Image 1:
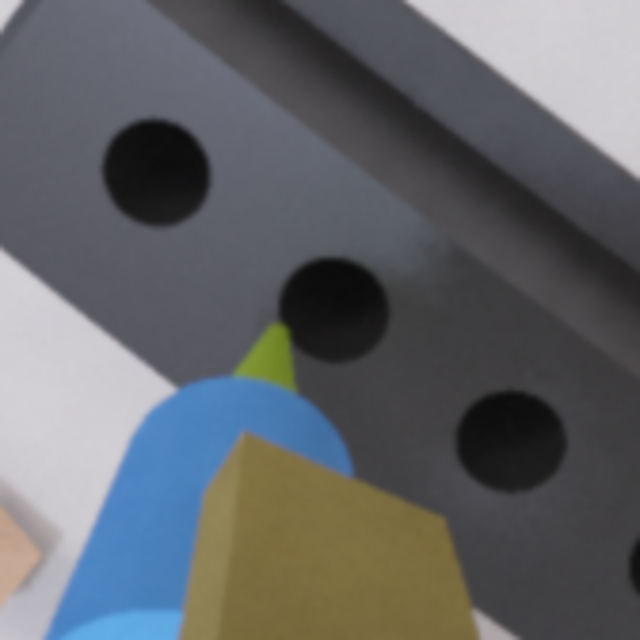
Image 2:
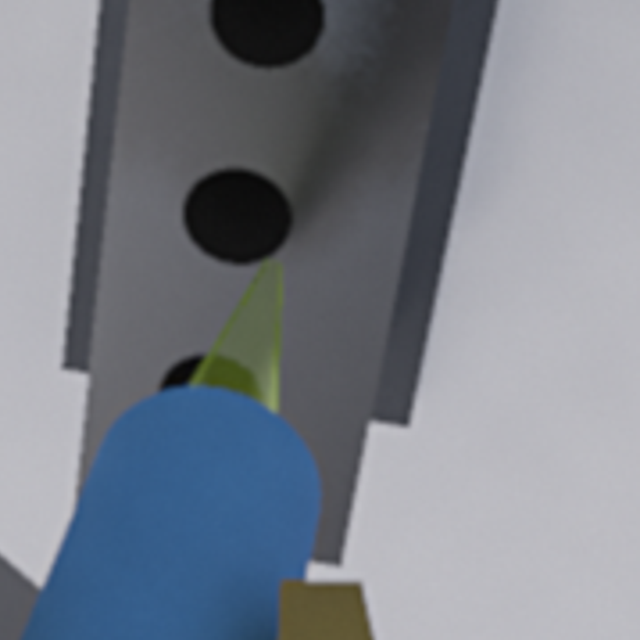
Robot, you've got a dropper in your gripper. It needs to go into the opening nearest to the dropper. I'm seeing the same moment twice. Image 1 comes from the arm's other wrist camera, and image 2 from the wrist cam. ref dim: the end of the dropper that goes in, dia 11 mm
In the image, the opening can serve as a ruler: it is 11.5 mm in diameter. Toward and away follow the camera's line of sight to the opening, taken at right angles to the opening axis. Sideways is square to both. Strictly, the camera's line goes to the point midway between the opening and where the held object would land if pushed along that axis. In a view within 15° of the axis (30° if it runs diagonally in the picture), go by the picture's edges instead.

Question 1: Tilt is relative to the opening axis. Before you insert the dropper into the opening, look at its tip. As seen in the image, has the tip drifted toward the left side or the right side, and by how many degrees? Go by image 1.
The left side, 5 degrees
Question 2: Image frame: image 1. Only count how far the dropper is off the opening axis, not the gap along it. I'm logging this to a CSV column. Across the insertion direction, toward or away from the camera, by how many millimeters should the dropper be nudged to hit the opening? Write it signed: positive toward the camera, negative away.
3.8
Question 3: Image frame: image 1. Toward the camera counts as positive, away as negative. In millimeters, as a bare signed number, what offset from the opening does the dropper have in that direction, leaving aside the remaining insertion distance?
-3.8
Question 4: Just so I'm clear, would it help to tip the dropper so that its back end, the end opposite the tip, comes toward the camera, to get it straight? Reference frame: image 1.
No
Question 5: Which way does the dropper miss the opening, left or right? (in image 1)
left
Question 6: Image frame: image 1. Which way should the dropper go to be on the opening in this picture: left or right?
right
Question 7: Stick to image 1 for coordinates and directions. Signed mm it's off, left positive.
3.9 mm
